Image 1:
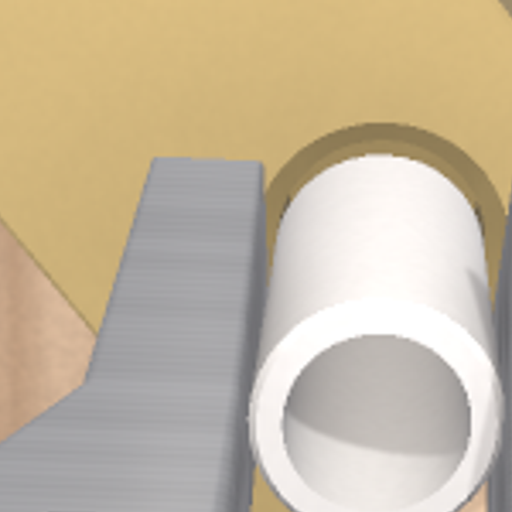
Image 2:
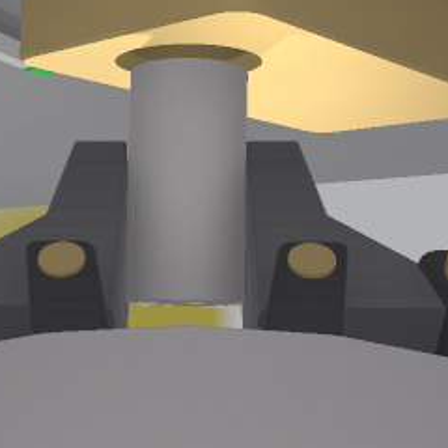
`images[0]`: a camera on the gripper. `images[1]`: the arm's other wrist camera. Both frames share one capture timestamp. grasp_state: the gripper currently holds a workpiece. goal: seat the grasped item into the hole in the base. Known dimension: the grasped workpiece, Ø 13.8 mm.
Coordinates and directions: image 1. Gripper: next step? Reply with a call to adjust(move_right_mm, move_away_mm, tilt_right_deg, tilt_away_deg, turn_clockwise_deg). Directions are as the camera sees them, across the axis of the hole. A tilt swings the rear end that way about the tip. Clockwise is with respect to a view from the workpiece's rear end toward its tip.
adjust(0.1, -0.1, -1, -2, 0)
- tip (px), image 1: (379, 255)
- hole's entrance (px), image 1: (381, 248)
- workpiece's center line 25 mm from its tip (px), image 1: (377, 407)
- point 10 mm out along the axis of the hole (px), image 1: (379, 296)
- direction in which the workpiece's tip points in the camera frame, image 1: [-0.07, -0.17, 0.98]
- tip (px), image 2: (189, 74)
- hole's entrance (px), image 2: (188, 62)
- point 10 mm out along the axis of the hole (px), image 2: (187, 146)
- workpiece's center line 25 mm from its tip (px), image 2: (184, 286)
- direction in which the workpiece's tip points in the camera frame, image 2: [0.02, -1.00, 0.08]
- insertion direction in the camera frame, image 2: [0.01, -1.00, 0.05]
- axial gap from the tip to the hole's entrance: 1.4 mm
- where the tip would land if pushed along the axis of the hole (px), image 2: (189, 62)
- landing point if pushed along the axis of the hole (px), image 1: (379, 249)
